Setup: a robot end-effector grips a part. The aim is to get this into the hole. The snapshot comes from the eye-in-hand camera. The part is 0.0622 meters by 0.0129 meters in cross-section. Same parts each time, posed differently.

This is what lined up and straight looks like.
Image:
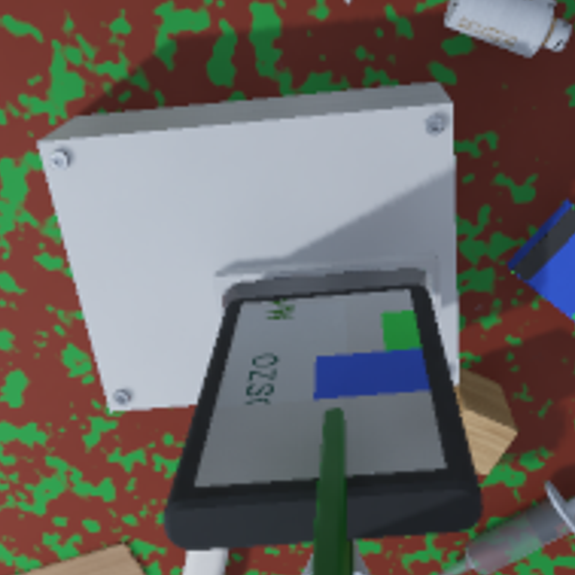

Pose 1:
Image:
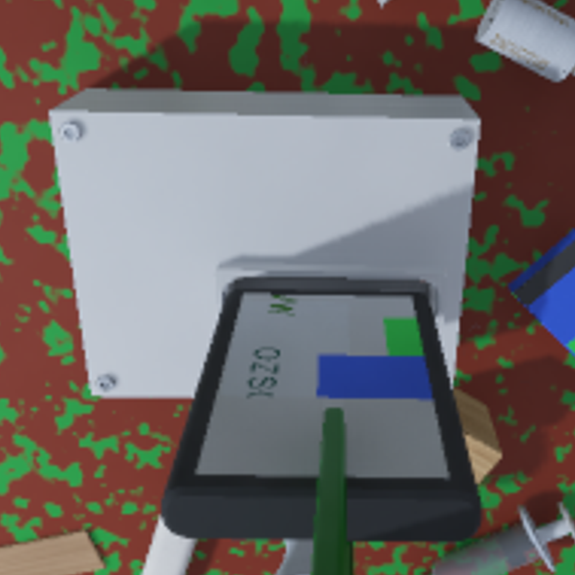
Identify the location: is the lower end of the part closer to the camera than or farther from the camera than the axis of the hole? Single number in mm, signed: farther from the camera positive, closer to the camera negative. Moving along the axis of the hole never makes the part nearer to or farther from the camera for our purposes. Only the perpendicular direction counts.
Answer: 0.4

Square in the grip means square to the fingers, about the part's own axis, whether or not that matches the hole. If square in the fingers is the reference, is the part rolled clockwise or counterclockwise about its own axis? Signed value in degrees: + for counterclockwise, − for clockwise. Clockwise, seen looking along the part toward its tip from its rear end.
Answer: -6

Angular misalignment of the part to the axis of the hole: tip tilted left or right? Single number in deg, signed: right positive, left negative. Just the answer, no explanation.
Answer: 0
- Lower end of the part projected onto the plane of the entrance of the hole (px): (327, 304)

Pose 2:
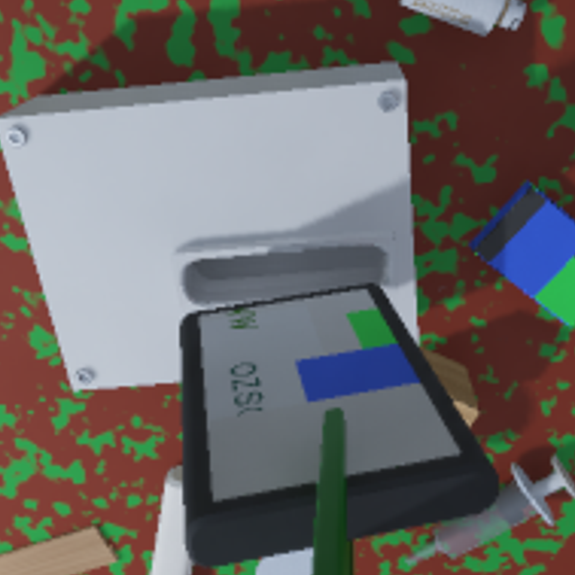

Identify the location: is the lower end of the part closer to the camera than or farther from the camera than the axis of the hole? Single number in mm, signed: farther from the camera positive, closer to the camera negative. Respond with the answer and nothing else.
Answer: 6.6

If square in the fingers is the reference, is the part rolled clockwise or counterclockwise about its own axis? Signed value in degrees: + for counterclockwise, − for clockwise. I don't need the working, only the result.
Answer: 0

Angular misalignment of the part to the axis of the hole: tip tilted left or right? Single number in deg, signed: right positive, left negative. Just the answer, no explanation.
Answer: -10
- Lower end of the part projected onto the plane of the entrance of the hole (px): (287, 295)

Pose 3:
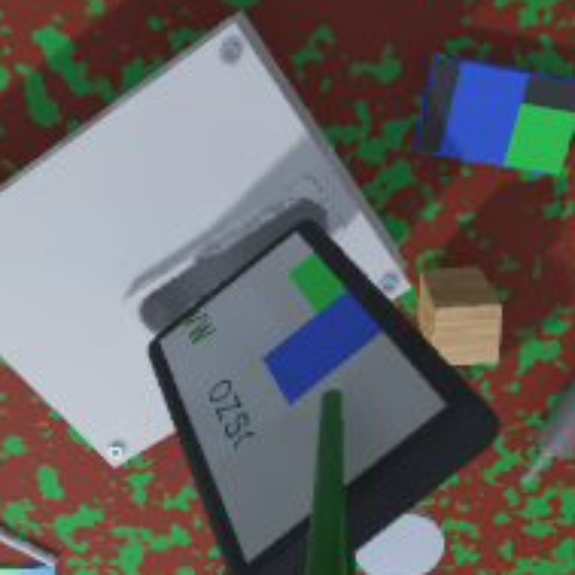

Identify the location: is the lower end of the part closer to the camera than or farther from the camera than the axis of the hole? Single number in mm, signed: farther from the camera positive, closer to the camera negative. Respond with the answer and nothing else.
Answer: 3.2

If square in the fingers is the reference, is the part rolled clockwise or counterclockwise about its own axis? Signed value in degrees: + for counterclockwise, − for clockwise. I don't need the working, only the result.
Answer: 29

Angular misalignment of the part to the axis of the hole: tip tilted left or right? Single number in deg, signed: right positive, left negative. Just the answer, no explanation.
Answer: -19
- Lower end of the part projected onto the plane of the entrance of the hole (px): (237, 281)

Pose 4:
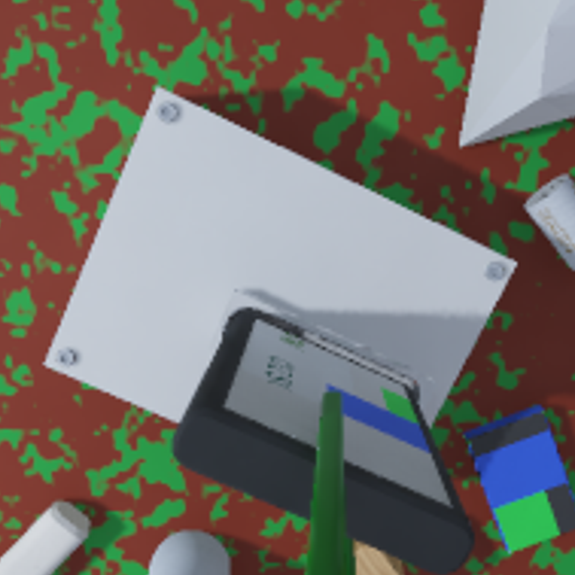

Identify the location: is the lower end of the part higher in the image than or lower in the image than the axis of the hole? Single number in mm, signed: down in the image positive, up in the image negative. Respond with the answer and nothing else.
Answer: 0.0

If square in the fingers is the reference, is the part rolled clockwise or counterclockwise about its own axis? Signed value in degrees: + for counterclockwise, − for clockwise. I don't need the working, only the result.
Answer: -31

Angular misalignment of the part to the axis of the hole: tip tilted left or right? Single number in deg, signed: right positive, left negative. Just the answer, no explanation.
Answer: 0
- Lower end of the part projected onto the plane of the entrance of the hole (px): (321, 366)

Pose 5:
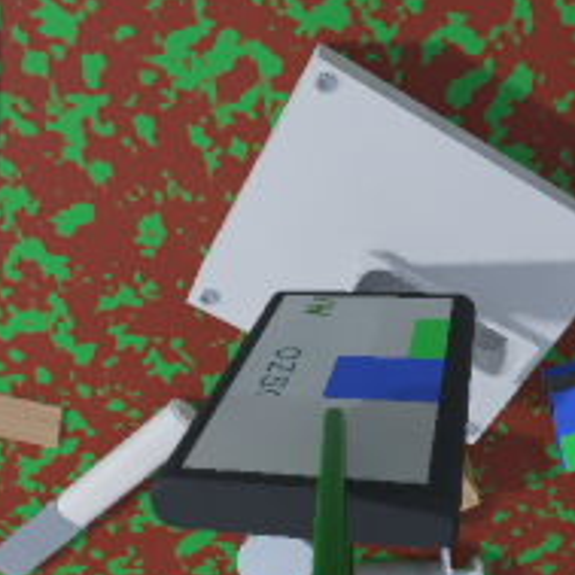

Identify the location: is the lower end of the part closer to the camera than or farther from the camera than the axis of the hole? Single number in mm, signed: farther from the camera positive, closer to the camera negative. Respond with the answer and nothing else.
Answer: -23.7

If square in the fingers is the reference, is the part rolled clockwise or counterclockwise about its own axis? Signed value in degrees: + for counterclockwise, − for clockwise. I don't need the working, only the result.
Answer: -2

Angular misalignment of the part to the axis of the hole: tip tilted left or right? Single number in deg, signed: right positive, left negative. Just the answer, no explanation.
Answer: 10
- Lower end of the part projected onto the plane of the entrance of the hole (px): (367, 274)

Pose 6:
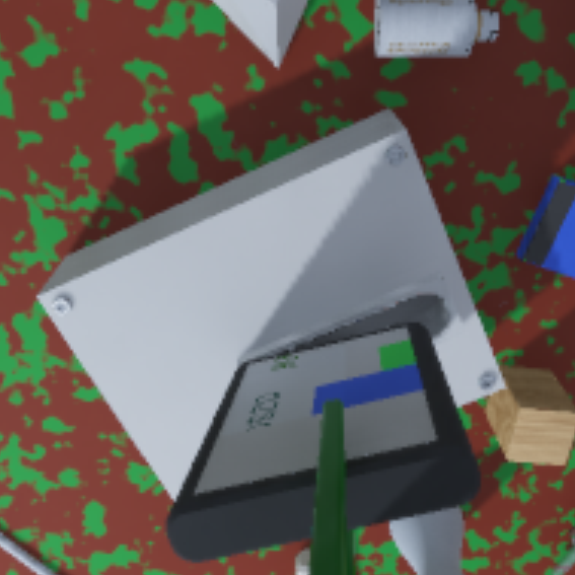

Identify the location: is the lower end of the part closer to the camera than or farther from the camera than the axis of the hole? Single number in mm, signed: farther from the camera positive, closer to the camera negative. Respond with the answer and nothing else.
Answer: 1.7

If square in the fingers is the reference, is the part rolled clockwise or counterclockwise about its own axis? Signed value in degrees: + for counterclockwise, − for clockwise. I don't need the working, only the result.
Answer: 9

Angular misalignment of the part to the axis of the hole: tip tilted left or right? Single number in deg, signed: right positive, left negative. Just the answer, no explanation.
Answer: 3
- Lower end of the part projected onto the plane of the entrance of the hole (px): (332, 357)
